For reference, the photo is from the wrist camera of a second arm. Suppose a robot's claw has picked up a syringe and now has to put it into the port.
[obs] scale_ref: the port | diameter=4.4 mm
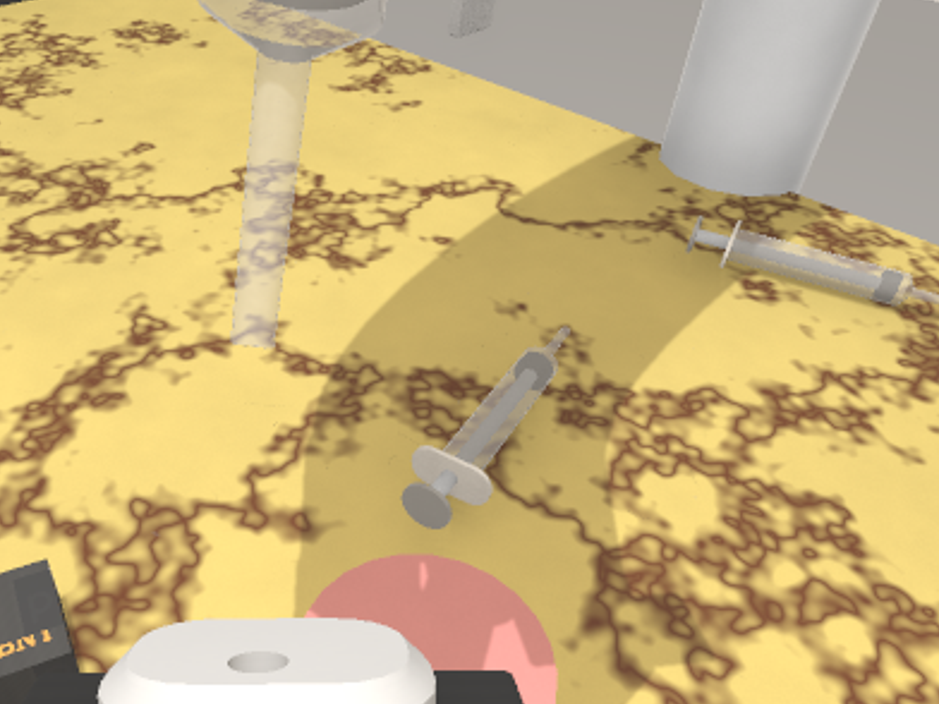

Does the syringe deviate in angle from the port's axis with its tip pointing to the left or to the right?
Left

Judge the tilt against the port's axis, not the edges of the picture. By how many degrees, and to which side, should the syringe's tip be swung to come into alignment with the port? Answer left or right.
6.9 degrees, right

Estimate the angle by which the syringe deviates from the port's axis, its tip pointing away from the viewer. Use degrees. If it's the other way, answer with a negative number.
0.0

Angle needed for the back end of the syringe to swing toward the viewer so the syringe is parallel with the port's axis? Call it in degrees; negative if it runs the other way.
0.0

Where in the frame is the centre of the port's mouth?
[258, 661]

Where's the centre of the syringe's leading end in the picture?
[252, 346]

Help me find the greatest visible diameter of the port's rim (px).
62 px

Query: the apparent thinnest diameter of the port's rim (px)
22 px

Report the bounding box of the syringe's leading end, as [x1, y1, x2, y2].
[230, 343, 273, 348]

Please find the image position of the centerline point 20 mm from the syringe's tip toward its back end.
[284, 61]

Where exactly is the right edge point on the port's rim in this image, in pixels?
[288, 660]

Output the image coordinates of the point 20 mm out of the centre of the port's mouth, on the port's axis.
[255, 383]

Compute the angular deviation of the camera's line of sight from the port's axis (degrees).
70.0°

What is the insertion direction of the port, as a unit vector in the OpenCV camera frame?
[0.00, 1.00, 0.07]

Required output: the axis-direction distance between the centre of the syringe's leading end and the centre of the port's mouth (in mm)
23 mm

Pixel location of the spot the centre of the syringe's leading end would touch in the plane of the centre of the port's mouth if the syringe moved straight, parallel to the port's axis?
[254, 655]

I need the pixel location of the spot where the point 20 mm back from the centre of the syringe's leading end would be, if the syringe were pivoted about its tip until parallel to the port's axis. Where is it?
[249, 58]

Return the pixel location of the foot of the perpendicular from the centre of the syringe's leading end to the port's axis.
[255, 345]
